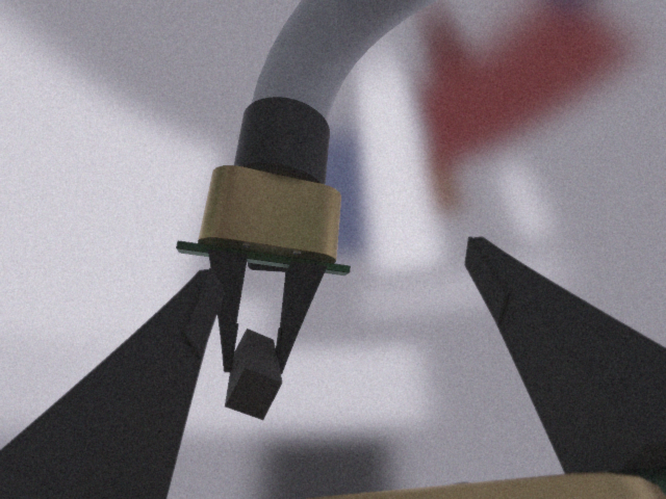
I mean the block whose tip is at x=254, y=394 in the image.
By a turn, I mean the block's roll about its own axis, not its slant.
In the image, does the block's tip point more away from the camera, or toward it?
toward
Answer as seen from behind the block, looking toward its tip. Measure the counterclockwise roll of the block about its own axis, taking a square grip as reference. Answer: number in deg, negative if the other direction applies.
18
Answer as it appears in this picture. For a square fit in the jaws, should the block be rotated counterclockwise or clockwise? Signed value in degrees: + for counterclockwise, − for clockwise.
18
